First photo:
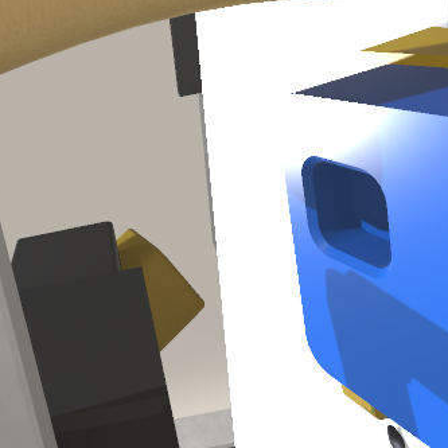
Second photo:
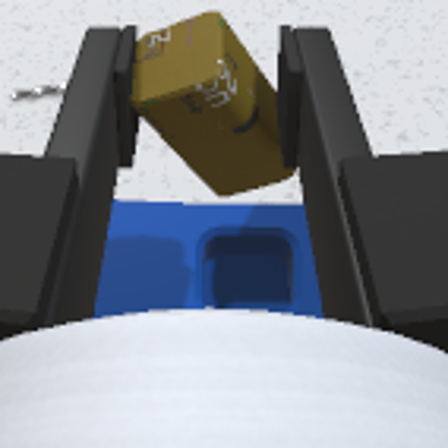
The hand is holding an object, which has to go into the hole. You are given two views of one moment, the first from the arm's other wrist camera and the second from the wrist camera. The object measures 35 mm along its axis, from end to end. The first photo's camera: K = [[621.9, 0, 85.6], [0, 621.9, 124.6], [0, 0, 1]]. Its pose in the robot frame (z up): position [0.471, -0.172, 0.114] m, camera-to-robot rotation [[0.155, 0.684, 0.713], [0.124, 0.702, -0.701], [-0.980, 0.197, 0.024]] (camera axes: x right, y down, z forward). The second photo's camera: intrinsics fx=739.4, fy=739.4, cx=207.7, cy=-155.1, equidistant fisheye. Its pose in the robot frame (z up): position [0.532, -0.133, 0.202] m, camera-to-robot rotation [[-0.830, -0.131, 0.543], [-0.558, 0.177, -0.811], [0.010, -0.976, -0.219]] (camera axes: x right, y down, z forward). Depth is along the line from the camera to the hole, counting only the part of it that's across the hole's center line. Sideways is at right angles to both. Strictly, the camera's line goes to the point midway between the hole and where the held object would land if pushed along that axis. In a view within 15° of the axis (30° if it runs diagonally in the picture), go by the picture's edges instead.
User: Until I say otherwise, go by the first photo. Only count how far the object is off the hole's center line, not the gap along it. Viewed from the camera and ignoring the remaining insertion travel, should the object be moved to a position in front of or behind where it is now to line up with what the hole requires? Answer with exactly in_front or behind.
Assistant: in_front

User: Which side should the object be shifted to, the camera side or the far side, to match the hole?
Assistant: The camera side, 7.5 mm.

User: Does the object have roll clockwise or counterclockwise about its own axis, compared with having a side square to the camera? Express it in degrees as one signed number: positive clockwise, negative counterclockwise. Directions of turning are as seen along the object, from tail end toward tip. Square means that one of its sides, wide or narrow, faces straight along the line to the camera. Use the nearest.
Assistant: 33

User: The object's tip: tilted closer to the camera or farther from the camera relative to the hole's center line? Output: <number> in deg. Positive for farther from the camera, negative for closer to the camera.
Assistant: -16

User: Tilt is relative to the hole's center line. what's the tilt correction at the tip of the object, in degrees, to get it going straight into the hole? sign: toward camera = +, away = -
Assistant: -16°

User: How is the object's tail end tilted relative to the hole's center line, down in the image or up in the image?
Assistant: down

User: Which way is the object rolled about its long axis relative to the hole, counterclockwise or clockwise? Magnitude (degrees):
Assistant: counterclockwise, 2 deg
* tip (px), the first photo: (167, 264)
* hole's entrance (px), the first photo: (343, 215)
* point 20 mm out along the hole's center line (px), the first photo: (273, 242)
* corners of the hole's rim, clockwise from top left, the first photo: (304, 159), (377, 180), (387, 277), (314, 244)
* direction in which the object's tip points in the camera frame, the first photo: [0.73, -0.67, 0.15]
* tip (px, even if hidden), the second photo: (255, 154)
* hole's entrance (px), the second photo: (248, 271)
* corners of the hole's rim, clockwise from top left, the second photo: (203, 231), (292, 232), (295, 311), (200, 311)
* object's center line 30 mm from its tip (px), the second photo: (188, 72)
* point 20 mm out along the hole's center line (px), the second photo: (251, 236)
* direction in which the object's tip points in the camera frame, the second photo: [0.46, 0.77, 0.44]
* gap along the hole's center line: 42.9 mm
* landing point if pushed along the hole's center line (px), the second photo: (247, 242)
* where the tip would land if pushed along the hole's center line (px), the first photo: (318, 206)
